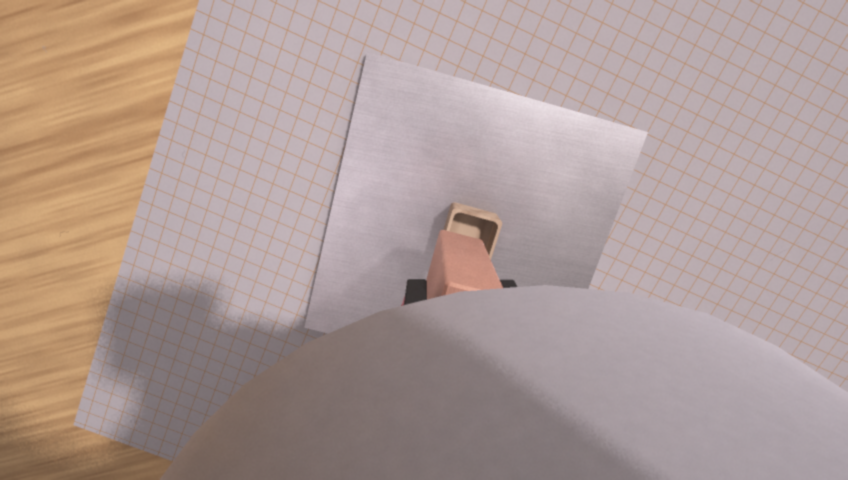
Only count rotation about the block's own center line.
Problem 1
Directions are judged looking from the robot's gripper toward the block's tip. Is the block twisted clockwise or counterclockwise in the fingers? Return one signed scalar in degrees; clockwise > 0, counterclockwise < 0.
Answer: 14

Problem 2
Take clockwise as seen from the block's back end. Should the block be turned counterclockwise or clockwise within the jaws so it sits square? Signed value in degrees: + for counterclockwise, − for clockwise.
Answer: 14

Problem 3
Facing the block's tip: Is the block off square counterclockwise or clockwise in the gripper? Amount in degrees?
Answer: counterclockwise, 14°
